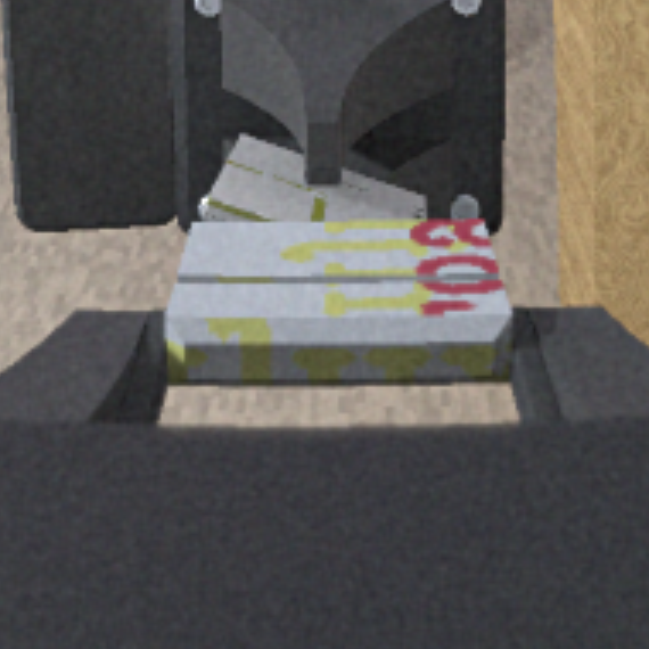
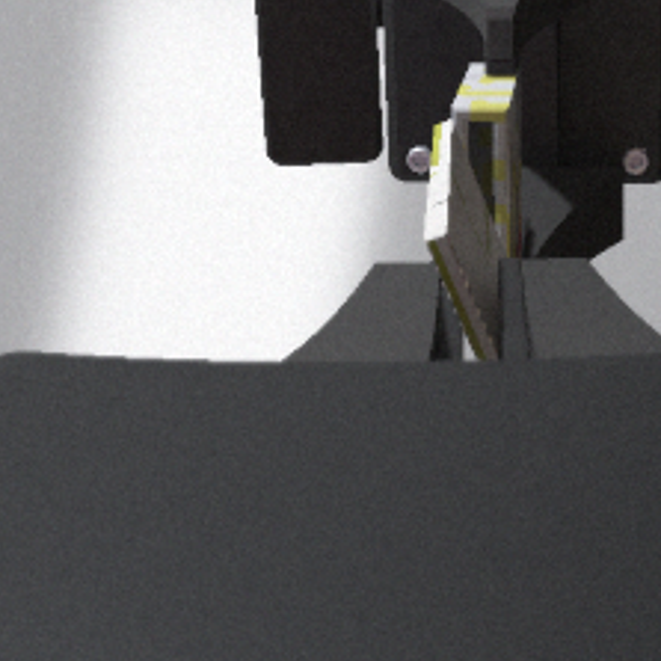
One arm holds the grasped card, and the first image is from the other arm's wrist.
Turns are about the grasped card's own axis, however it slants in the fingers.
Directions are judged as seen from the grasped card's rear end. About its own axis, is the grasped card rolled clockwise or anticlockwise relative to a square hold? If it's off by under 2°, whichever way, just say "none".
anticlockwise
